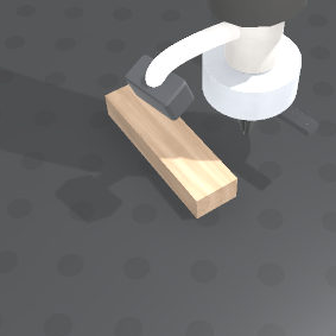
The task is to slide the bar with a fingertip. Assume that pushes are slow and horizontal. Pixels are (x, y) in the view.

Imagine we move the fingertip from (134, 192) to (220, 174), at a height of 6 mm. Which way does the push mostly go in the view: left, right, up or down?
right

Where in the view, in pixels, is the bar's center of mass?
(168, 144)

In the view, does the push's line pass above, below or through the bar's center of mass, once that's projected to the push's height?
Below it

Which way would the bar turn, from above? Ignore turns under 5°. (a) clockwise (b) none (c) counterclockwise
c
